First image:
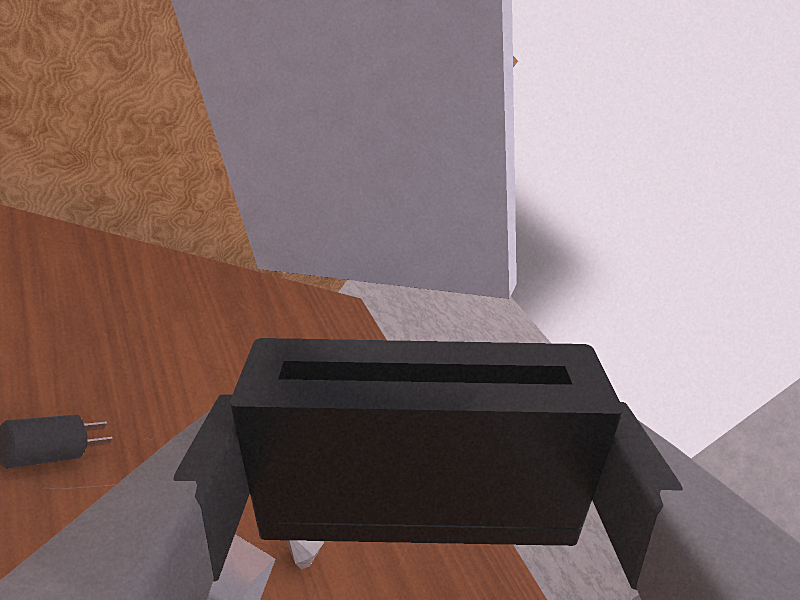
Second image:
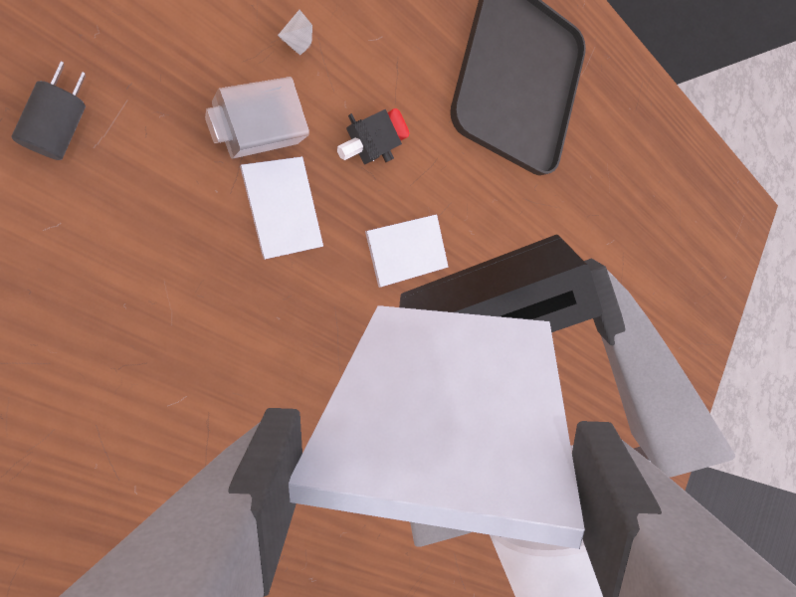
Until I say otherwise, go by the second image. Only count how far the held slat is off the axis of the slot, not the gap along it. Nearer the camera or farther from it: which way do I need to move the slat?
Farther from it.
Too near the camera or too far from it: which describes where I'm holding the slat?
Too near the camera.
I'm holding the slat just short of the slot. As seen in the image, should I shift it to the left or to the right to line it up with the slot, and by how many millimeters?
To the right, 10 mm
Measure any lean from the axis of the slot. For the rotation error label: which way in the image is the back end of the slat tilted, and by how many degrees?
Left, 8.7°
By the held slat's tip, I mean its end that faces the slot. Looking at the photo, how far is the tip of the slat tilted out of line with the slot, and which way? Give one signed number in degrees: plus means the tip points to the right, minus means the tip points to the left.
8.7°
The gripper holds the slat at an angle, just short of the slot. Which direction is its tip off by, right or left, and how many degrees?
Right, 8.7 degrees
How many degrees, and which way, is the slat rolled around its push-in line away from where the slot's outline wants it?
24.1° clockwise.
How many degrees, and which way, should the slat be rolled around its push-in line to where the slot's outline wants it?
24.1° counterclockwise.
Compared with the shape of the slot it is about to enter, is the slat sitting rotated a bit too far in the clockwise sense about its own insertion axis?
Yes
